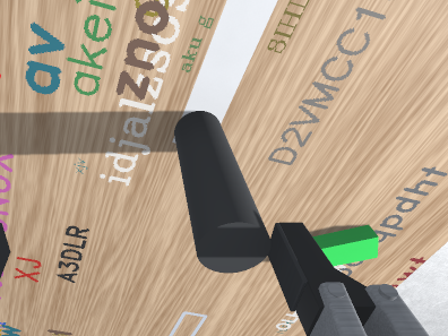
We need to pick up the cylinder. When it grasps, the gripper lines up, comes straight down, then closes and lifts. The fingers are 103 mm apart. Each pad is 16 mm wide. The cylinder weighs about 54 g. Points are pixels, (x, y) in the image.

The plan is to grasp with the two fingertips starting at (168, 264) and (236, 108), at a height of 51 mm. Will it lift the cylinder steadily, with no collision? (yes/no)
yes
